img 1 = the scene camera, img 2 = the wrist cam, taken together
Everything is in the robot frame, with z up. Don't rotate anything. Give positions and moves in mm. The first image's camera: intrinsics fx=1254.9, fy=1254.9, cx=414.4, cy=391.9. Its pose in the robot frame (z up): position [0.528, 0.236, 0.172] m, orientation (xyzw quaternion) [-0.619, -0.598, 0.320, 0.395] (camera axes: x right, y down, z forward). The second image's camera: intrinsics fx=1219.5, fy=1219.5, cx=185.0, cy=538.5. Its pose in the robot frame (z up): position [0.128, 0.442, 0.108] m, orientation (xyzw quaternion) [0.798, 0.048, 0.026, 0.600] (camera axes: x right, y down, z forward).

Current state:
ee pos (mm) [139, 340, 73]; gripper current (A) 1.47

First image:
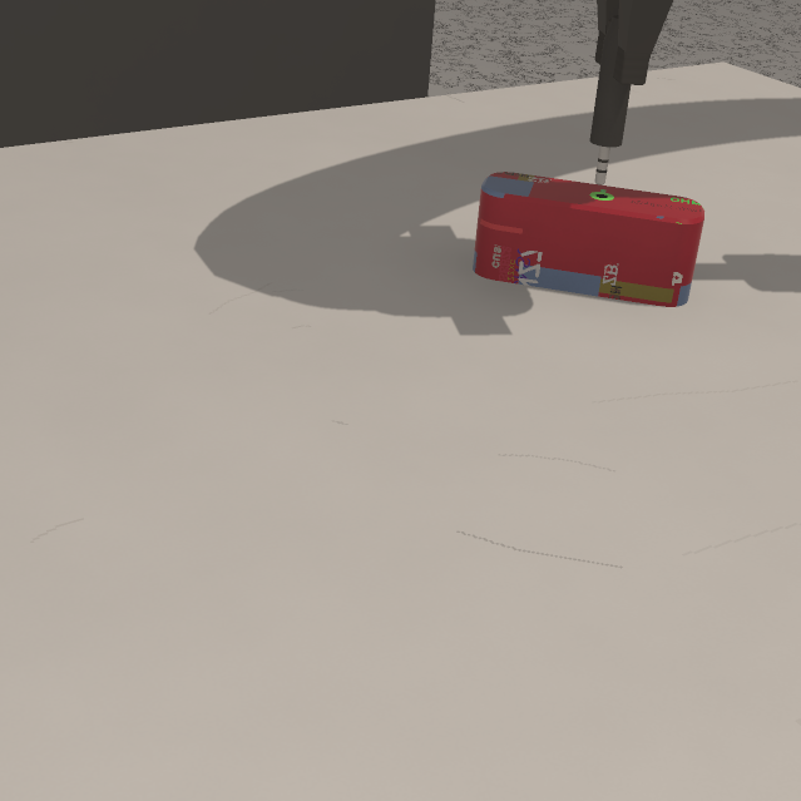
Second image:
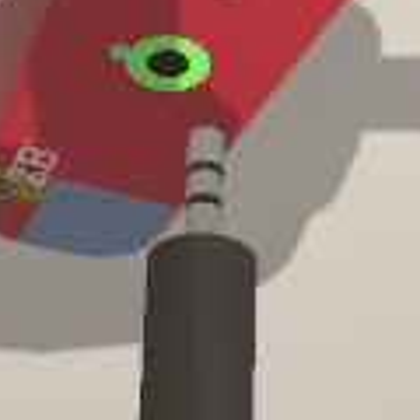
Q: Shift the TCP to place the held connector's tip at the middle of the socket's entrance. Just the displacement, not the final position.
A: [-4, 3, -6]
